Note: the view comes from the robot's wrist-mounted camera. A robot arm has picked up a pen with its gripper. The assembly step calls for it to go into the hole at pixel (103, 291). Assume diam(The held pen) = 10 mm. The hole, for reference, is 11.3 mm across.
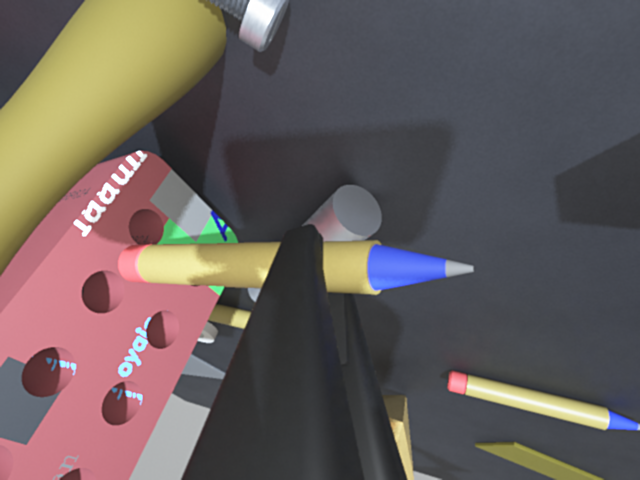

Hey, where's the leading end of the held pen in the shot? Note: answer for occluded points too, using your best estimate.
(133, 263)

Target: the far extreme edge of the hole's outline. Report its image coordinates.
(124, 291)

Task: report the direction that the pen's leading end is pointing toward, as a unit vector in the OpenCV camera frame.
[-0.88, 0.02, 0.48]

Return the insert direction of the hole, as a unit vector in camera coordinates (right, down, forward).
[-0.84, 0.06, 0.55]

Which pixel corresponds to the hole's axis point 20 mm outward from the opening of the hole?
(149, 293)

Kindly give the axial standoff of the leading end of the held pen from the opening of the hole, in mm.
4.3

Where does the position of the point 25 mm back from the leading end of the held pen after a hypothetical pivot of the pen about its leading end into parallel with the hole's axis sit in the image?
(194, 260)

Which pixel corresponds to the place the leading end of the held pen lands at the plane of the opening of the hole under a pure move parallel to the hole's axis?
(124, 263)

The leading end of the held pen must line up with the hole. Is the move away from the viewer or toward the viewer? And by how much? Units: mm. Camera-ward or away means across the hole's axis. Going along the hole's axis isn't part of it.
5.3 mm toward

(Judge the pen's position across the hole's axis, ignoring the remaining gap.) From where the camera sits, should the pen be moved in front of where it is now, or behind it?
in front

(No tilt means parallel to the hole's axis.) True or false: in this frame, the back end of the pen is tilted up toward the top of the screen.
False

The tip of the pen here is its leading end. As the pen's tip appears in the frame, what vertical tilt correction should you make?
Tip tilted down

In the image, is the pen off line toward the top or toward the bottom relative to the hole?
Toward the top

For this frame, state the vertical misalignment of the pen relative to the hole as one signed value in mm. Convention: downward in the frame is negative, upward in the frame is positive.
+7.5 mm

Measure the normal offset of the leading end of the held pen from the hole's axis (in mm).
9.2
